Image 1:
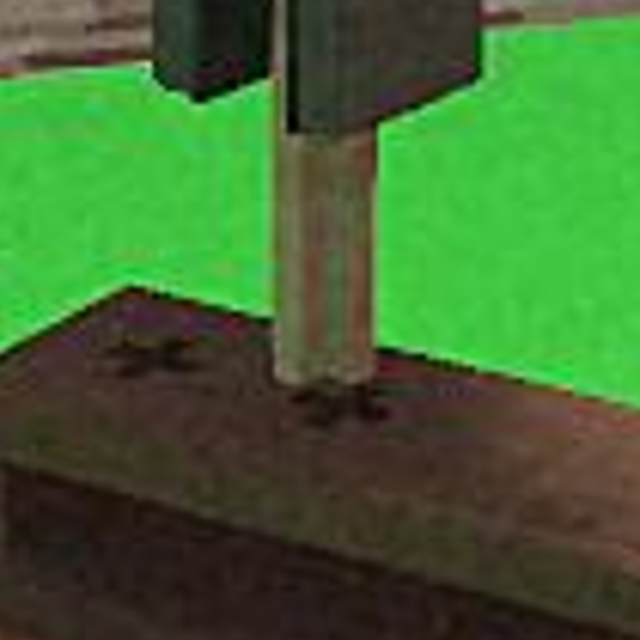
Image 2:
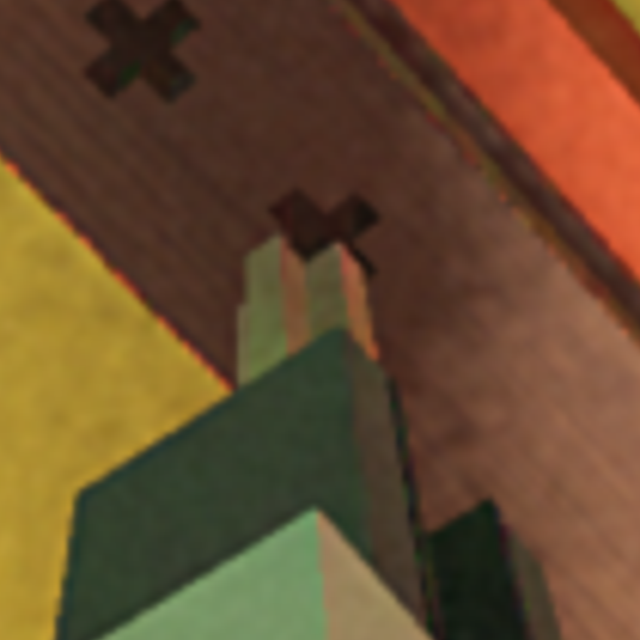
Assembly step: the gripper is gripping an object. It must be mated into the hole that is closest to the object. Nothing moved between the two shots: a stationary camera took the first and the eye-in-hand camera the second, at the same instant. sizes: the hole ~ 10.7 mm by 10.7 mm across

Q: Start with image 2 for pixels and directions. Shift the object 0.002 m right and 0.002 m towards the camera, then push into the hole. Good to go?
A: Not yet. Swing the object's back end 2.3° towards the camera, pivoting on its tip. Twist it 5.0° counterclockwise, as seen from its back end. Then make that move, and push it straight in.
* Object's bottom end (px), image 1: [322, 366]
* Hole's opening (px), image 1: [341, 405]
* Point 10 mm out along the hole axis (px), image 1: [337, 312]
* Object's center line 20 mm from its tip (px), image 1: [323, 178]
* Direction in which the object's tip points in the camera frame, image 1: [-0.05, 0.95, 0.32]
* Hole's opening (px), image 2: [322, 241]
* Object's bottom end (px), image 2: [299, 287]
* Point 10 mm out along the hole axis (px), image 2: [325, 296]
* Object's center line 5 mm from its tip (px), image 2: [302, 319]
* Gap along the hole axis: 0.005 m
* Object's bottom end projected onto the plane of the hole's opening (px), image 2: [299, 258]
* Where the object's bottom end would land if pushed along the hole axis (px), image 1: [325, 415]
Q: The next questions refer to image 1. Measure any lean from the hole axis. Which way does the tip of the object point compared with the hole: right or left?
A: Left
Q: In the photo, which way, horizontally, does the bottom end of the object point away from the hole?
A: Left
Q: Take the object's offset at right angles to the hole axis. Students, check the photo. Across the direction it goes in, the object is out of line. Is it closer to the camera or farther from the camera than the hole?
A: Closer
